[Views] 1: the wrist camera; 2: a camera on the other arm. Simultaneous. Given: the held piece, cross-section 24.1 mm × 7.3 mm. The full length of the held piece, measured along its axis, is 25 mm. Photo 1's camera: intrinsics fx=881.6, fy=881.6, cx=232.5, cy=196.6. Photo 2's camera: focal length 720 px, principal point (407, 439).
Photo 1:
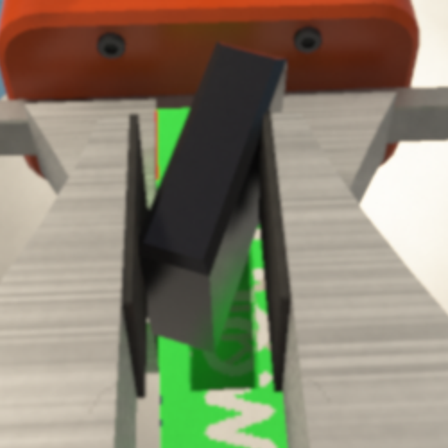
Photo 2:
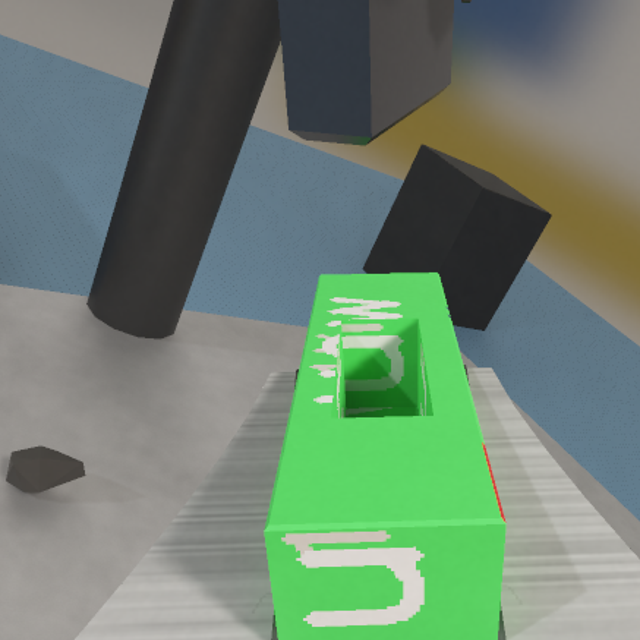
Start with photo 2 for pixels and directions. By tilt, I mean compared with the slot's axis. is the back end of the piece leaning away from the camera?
no
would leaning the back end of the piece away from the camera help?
yes
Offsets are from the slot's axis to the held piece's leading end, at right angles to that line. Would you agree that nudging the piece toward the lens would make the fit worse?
No
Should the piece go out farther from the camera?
No
